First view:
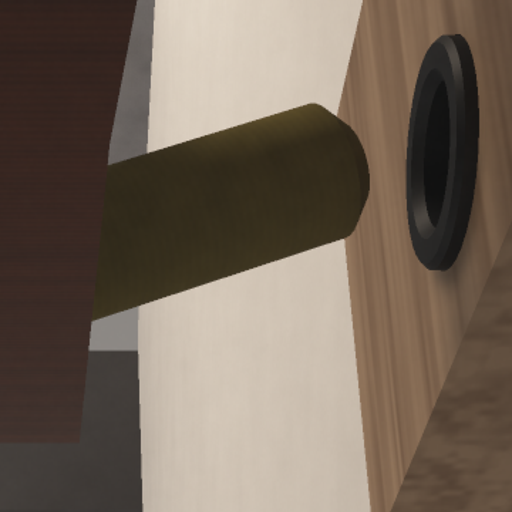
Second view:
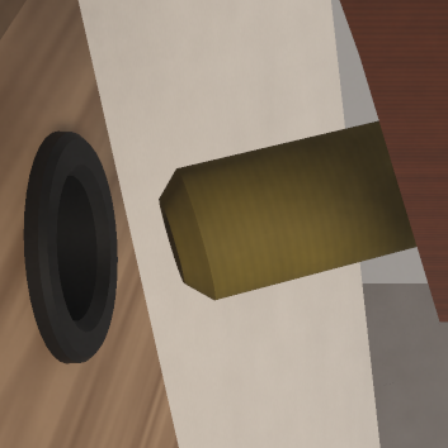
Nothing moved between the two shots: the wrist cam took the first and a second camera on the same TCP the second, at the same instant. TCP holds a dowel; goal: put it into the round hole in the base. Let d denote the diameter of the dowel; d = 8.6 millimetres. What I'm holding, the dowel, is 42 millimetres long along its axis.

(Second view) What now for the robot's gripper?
Tilt the dowel's back end 14° down in the image and 18° toward the camera, pivoting on its tip. Shift the dowel 0.7 mm toward the camera. Then push it straight in.
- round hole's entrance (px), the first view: (429, 154)
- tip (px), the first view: (347, 165)
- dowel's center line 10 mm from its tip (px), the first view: (204, 210)
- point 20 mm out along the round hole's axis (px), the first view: (114, 155)
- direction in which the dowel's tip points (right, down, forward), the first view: [0.92, -0.33, 0.20]
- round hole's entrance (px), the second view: (85, 248)
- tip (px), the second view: (171, 241)
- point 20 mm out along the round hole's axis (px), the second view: (403, 249)
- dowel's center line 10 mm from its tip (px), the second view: (323, 203)
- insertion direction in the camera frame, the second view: [-1.00, 0.00, 0.00]
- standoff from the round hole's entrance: 5.3 mm
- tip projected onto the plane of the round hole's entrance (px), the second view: (88, 241)
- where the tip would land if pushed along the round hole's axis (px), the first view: (430, 164)
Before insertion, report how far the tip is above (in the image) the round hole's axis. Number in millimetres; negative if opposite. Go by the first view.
-0.6
